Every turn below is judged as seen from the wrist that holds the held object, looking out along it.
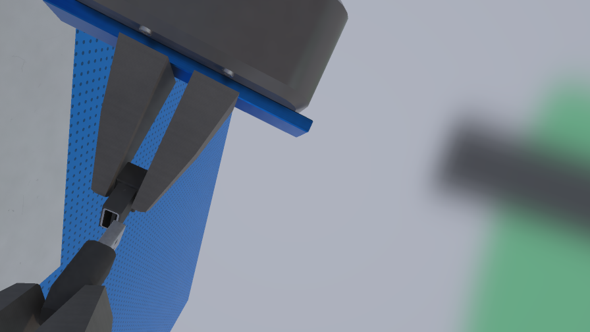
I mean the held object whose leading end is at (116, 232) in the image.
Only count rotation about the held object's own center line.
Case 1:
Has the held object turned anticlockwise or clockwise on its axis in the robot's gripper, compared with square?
clockwise
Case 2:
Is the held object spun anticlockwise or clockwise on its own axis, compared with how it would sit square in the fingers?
clockwise
